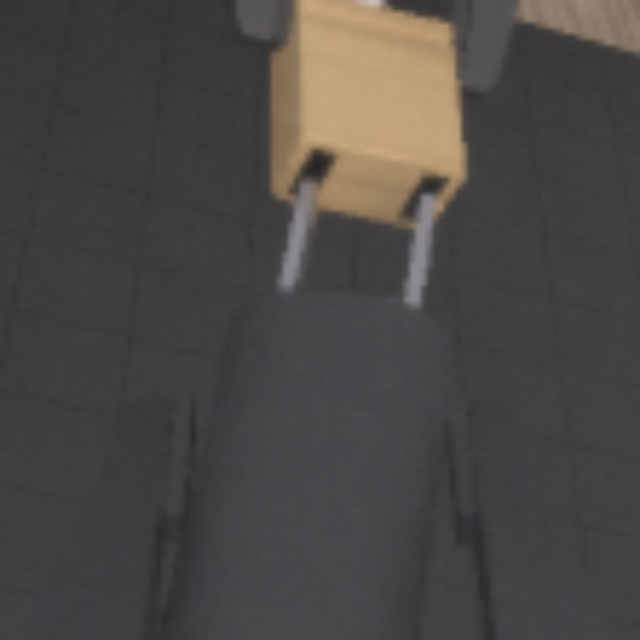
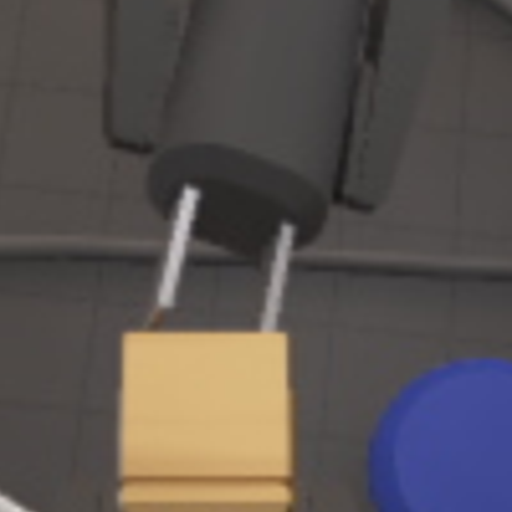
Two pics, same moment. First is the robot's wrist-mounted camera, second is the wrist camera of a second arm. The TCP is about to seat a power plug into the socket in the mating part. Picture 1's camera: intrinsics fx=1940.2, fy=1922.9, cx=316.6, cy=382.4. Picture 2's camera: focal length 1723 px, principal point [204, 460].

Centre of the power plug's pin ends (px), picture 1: [368, 205]
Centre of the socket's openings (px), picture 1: [368, 186]
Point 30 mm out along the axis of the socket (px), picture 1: [380, 416]
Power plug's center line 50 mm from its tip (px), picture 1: [297, 595]
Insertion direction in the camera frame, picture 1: [-0.02, -0.82, 0.58]
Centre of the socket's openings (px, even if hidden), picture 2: [204, 357]
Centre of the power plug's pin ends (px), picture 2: [205, 338]
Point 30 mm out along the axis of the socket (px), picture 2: [204, 158]
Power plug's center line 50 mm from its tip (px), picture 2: [274, 29]
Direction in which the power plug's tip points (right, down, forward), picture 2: [-0.18, 0.85, -0.49]
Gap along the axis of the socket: 2.6 mm
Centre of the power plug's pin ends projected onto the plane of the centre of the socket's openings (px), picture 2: [205, 357]
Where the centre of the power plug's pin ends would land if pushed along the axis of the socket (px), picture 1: [367, 186]
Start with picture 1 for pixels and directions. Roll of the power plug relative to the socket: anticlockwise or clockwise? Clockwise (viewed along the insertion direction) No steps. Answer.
Anticlockwise
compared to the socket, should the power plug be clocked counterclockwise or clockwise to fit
clockwise
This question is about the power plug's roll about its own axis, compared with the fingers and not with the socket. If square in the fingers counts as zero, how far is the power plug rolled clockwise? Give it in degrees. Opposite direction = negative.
0
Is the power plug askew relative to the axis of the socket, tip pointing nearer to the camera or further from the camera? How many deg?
Further, 4 degrees
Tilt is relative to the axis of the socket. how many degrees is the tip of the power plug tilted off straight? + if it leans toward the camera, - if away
-4°
